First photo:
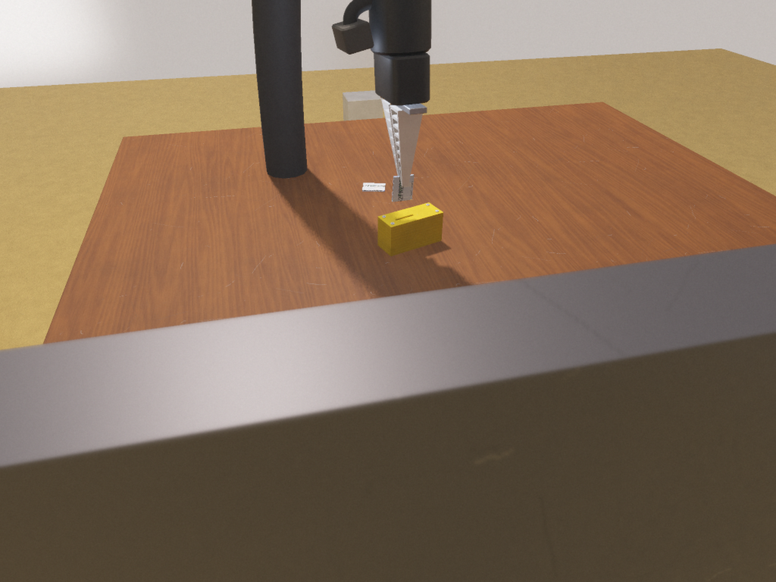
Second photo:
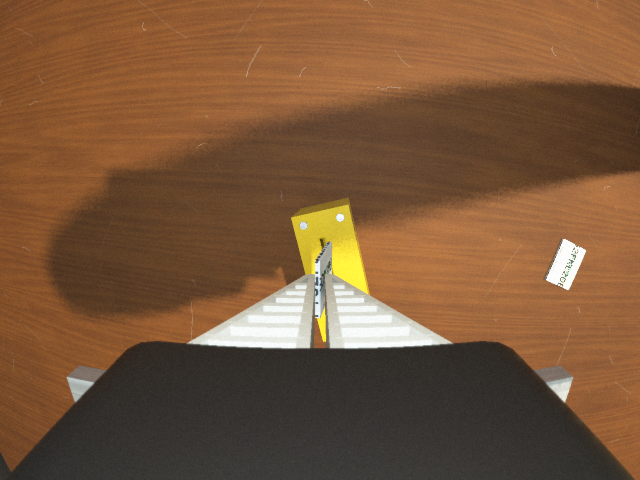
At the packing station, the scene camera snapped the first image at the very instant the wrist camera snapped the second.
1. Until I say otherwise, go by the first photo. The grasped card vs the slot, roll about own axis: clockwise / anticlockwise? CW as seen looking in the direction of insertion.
clockwise

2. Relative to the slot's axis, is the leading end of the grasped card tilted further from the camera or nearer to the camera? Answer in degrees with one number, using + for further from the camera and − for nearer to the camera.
5

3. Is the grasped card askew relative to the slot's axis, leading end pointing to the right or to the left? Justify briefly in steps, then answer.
Leading end at (401, 200)
10 mm back along its center line: (402, 192)
If it were straight, that would be at (402, 192)
The difference has a component of 0.4 px to the right
At about 0.87 px/mm, that's 0.4 / 0.87 = 0.5 mm
Its rear end leans asin(0.5 / 10) = 3° that way, so its leading end points to the left
So: left

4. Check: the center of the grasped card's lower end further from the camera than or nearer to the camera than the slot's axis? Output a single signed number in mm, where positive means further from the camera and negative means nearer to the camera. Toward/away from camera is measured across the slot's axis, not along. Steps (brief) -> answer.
The first photo: leading end at (401, 200), slot at (404, 217)
The second photo: leading end at (329, 266), slot at (327, 260)
Let g be the gap along the axis, d the offset away from the first photo's camera, and s the offset to the right in the first photo
s ≈ -3.7 mm
In the first photo it looks 18.9 mm out along the axis: 0.89 g + 0.46 d = 18.9
In the second photo it looks 1.7 mm across the axis (right is positive): 0.99 d - 0.12 s = 1.7
Solving: g = 20.6 mm, d = 1.3 mm
So: 1.3
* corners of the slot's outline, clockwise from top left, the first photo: (395, 219), (412, 214), (414, 215), (396, 220)
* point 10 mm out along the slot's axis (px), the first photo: (404, 209)
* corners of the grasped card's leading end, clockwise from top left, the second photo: (327, 241), (332, 241), (331, 290), (327, 290)
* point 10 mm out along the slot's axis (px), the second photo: (325, 266)
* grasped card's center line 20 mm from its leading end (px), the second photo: (322, 280)
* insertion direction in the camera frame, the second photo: [0.08, -0.21, 0.97]
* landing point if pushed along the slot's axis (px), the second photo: (331, 255)
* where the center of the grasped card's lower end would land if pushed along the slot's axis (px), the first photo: (401, 216)
